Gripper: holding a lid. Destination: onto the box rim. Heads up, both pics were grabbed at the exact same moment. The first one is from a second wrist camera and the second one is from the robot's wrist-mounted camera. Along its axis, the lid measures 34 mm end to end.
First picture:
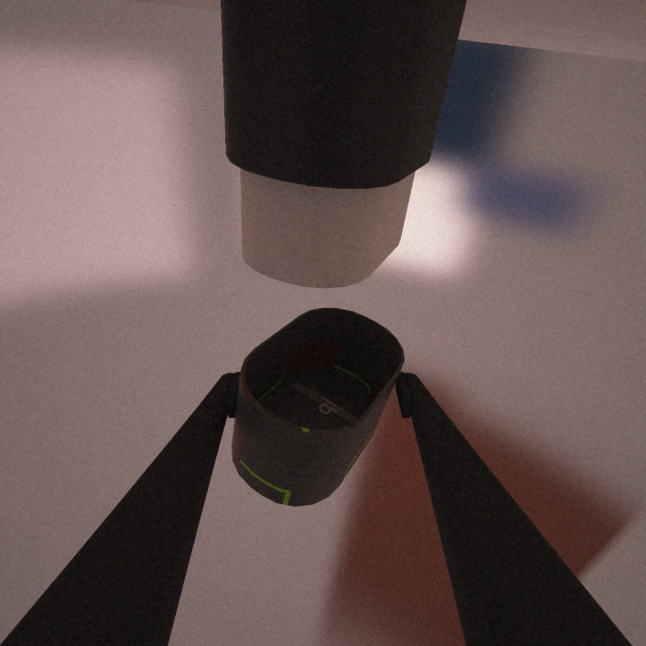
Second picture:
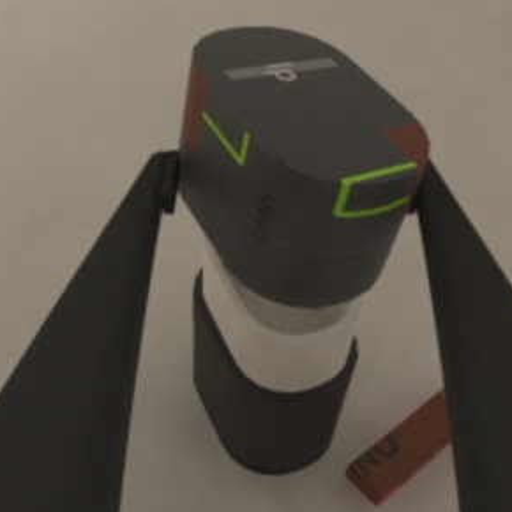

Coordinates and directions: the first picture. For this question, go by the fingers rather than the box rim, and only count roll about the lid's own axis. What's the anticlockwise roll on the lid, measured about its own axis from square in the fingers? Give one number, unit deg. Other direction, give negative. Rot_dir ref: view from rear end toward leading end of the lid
31
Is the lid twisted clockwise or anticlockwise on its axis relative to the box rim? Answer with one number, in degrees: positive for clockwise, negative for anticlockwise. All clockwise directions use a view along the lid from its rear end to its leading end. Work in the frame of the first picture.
-5
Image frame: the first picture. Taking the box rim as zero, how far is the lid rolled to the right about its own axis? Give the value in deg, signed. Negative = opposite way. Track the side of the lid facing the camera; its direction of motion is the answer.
-5
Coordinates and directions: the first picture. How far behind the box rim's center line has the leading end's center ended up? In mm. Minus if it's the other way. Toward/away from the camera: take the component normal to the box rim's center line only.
-11.9
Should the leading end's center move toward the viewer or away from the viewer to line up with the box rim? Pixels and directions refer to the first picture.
Away
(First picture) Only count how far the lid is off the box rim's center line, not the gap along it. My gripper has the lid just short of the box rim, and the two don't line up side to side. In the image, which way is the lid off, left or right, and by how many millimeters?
Right, 4.8 mm
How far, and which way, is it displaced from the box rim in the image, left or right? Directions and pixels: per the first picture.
4.8 mm right
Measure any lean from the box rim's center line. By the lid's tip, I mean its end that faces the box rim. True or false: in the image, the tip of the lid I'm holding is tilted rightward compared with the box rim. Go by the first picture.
True
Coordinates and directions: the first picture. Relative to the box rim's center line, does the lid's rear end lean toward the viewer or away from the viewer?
Away
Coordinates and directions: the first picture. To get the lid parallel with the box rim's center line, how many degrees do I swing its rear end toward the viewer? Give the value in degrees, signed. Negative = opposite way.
2
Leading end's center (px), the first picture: [329, 358]
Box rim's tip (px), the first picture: [327, 243]
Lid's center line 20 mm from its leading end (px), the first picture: [317, 402]
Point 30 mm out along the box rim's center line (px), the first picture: [318, 329]
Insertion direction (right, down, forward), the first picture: [0.10, -0.83, -0.55]
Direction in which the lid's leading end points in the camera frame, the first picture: [0.20, -0.79, -0.58]
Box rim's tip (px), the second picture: [280, 266]
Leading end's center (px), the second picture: [275, 213]
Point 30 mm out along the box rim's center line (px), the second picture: [291, 187]
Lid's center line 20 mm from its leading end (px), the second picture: [293, 146]
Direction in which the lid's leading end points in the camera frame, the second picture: [-0.20, 0.81, 0.54]
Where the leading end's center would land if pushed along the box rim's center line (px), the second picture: [265, 298]
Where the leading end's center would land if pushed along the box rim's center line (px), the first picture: [343, 262]
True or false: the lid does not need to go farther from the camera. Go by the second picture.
False
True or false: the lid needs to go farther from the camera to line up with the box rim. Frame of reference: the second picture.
True
